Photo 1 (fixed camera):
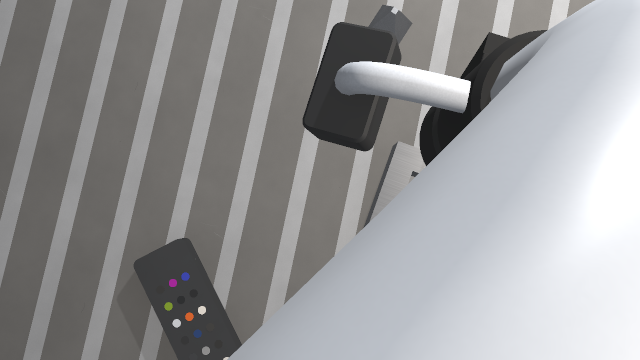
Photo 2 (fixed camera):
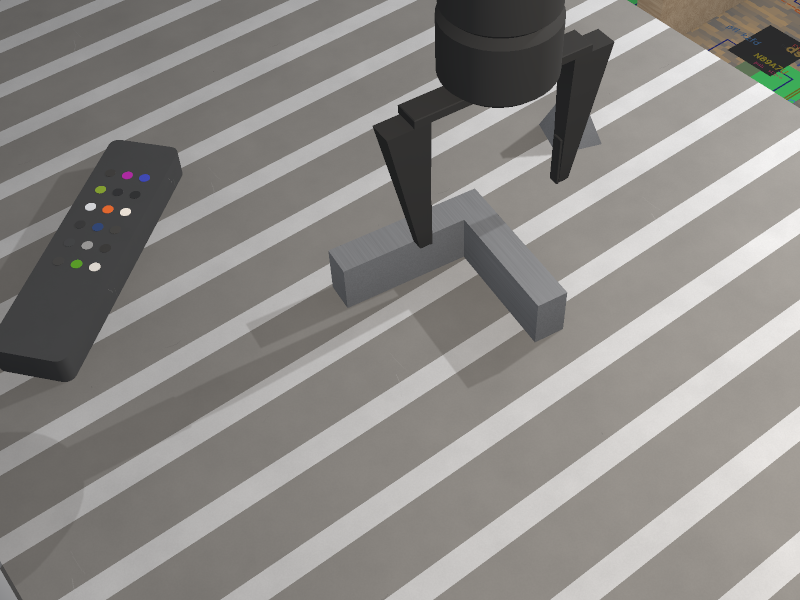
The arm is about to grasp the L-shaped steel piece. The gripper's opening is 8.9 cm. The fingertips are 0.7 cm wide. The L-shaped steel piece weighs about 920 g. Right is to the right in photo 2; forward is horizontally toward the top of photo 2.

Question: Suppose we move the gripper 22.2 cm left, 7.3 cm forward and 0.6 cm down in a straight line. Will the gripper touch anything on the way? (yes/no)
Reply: no
